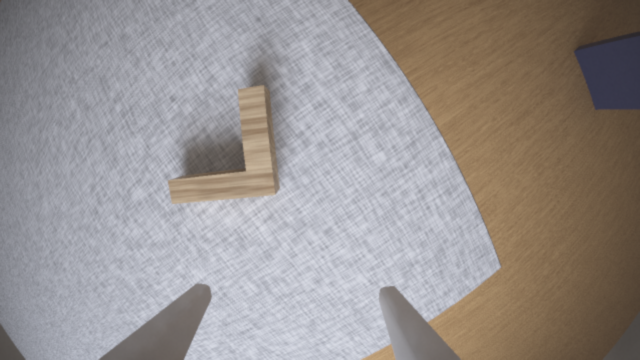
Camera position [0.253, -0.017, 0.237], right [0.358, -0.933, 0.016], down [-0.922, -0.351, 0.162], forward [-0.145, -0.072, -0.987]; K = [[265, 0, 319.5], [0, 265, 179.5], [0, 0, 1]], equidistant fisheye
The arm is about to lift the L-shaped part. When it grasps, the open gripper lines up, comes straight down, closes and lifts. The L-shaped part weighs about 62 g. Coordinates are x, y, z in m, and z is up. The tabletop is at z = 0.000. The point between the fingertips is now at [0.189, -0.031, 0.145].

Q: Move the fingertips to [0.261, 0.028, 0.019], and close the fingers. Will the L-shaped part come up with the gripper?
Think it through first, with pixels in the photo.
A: Open fingertips: [227, 111] and [311, 108]
Their height above the table: 0.019 m
Way in: clear.
The fingers overlap it by 0.009 m from their tips.
Width at the pads: 0.022 m
Once gripped, the pads press on it head-on.
Weight: about 62 g
Center of mass: [236, 162], 0.048 m horizontally from the middle of where it's gripped
The pads can hold that.
Answer: Yes

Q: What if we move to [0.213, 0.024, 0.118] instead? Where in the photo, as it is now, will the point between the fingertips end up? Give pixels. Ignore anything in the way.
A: [207, 185]

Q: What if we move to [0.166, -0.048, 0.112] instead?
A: [313, 304]
